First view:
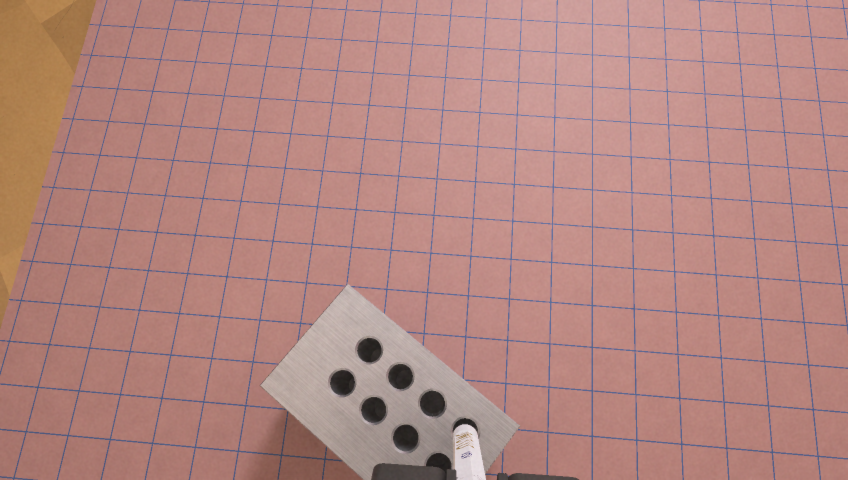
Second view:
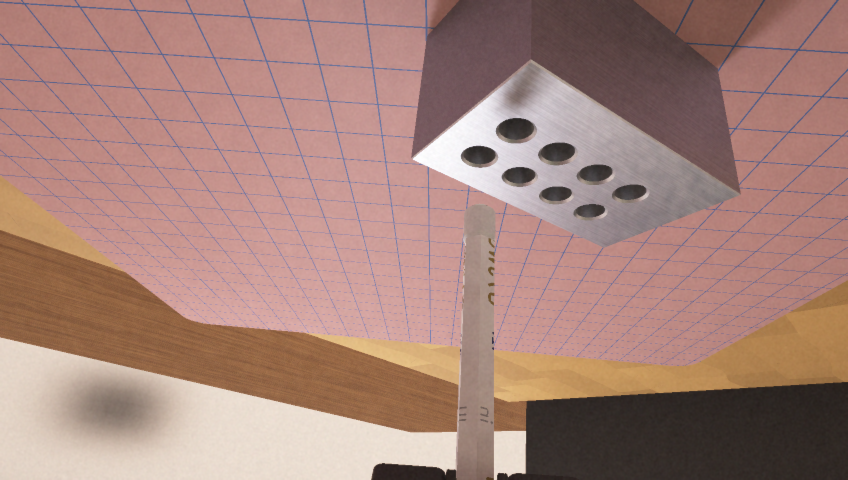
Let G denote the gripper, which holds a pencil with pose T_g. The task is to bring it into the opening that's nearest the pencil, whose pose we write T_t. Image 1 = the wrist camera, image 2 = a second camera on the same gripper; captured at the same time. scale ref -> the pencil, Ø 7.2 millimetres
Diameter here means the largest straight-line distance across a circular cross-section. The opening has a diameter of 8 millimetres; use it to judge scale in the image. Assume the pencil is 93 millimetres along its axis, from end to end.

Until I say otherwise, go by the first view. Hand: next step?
Tilt the pencil's back end 8° up in the image, pivoting on its leading end. Shift the pencil 0.9 mm right. Then guide it straight in.
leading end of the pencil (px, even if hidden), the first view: [465, 436]
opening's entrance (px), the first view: [465, 431]
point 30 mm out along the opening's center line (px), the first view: [471, 438]
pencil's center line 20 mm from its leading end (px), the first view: [466, 454]
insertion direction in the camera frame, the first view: [0.02, 0.27, 0.96]
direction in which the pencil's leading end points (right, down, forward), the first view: [0.05, 0.13, 0.99]
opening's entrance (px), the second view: [479, 157]
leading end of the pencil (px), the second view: [479, 210]
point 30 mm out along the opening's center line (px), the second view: [472, 268]
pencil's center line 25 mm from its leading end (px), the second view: [477, 306]
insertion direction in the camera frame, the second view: [0.10, -0.90, 0.43]
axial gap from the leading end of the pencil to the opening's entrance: 15.5 mm
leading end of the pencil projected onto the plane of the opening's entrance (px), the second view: [483, 155]
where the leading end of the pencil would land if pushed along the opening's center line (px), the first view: [462, 433]
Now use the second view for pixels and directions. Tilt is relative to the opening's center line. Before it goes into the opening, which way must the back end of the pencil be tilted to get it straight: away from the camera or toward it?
The back end must be tilted 8° away from the camera.
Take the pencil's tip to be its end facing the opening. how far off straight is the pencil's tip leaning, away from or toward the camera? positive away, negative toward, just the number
+8°
